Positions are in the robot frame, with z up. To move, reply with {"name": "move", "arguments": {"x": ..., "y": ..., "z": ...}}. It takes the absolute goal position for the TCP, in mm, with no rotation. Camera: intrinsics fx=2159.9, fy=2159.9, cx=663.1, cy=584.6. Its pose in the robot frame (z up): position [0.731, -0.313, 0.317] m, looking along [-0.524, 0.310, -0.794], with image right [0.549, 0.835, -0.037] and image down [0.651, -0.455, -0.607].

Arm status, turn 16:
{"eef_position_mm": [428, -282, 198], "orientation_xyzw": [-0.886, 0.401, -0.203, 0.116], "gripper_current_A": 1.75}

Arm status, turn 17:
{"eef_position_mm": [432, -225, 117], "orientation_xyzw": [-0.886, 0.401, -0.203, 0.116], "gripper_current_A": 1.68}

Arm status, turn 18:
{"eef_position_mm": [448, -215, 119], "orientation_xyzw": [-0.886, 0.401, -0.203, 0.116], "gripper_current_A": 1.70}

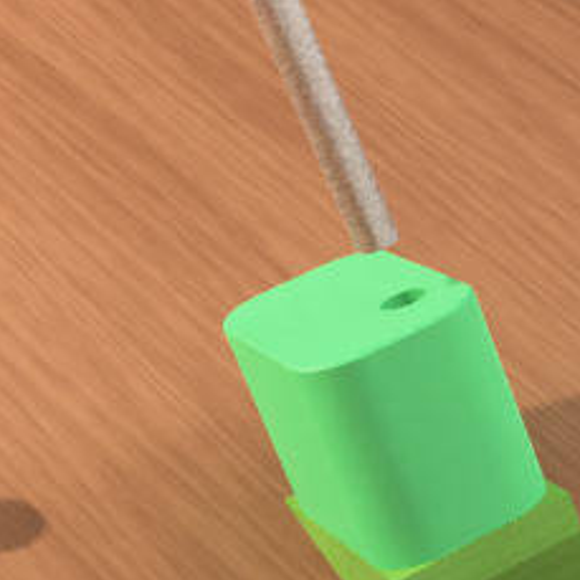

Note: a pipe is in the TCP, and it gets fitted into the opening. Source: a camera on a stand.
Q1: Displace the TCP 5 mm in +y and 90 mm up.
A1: {"name": "move", "arguments": {"x": 448, "y": -210, "z": 209}}
